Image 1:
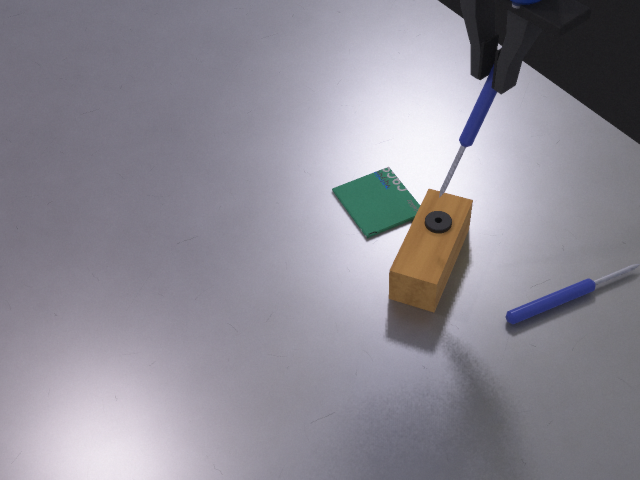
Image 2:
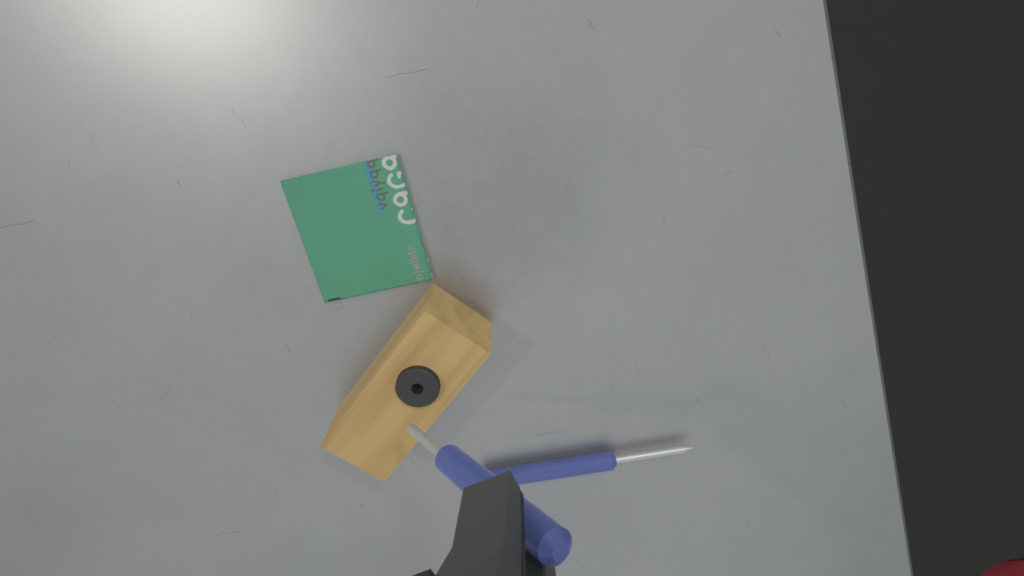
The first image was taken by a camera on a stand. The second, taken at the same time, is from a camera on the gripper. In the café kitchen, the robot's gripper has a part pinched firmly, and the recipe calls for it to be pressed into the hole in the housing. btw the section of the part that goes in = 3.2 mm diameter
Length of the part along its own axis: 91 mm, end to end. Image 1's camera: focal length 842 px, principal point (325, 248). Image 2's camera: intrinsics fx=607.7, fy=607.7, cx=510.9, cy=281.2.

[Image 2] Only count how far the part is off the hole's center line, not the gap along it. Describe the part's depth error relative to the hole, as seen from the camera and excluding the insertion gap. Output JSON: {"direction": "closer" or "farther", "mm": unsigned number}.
{"direction": "farther", "mm": 1}
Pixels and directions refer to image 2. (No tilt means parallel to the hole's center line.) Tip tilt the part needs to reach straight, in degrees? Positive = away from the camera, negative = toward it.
-24°
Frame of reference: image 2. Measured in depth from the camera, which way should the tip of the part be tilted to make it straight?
Toward the camera
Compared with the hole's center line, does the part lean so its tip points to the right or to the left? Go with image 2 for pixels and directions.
left
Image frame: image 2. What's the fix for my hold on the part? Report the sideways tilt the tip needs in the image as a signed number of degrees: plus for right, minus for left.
22°
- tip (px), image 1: (439, 197)
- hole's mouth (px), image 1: (438, 220)
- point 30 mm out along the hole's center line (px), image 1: (441, 183)
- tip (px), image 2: (406, 424)
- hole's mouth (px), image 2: (417, 389)
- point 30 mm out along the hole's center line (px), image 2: (405, 440)
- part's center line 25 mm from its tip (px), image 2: (435, 447)
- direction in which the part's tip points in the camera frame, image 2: [-0.48, -0.07, 0.88]
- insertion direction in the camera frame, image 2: [-0.02, -0.37, 0.93]
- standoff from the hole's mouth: 20 mm
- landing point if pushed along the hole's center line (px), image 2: (414, 391)
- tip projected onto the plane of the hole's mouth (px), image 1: (437, 221)
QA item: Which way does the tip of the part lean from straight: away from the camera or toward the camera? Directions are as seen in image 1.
The tip leans 26° toward the camera.
